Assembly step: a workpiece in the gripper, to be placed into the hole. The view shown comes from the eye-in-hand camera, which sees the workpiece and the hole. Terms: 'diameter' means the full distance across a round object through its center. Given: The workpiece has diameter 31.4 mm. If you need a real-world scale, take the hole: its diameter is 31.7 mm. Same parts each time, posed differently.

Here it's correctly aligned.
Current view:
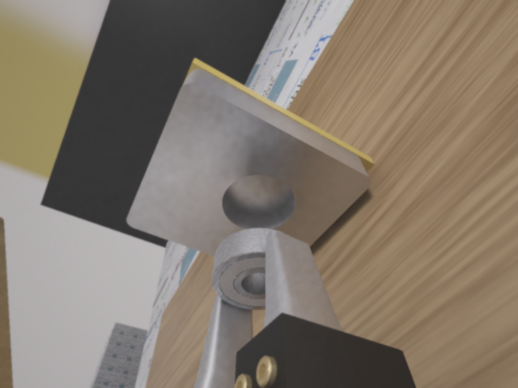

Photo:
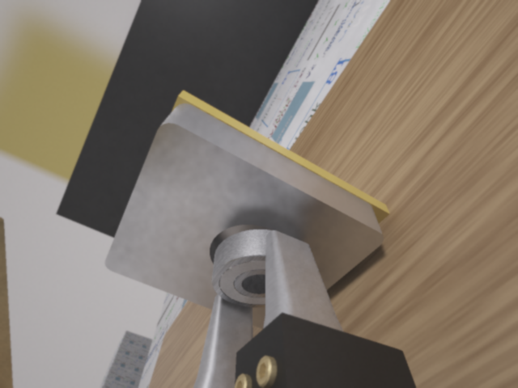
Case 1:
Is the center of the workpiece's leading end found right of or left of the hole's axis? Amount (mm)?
right, 3.0 mm
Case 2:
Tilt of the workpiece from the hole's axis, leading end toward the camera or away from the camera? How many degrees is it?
toward, 6°
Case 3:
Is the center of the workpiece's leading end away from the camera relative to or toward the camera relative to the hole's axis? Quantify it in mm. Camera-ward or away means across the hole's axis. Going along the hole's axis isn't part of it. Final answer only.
toward, 4.4 mm
